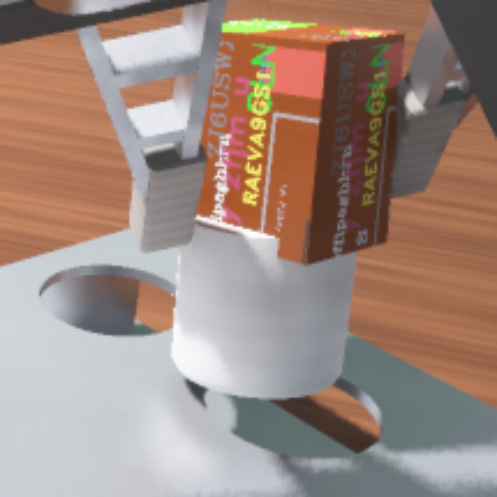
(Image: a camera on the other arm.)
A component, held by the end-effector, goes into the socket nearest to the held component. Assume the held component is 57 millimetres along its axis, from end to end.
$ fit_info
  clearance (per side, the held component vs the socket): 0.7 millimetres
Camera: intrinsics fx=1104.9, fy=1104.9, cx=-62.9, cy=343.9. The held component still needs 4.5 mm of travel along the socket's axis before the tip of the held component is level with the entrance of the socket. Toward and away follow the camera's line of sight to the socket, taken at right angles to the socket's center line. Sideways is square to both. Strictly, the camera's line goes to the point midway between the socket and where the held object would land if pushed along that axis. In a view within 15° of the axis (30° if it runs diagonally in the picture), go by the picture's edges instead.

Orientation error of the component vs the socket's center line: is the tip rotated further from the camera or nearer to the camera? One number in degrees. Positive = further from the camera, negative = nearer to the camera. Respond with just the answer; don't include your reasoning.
-8
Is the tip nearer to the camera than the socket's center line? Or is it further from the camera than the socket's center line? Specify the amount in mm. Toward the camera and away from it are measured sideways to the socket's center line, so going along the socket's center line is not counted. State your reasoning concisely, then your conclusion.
Tip at (254, 366), socket at (292, 406)
Gap along the axis ≈ 4.5 mm
Pushed straight in, it lands at (250, 388)
Its miss has a component of 9.2 px further from the camera
Scale that way ≈ 2.97 px/mm
Offset = 9.2 / 2.97 = 3.1 mm
Final answer: 3.1 mm further
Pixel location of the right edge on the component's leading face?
(336, 376)
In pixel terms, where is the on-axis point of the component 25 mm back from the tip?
(268, 229)
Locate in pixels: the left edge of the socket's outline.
(205, 387)
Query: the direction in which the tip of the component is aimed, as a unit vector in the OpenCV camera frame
[0.02, 0.93, 0.37]
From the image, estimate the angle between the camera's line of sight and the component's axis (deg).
68
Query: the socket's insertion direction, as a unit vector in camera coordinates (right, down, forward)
[-0.03, 0.86, 0.51]
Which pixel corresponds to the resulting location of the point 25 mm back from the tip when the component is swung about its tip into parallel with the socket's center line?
(281, 237)
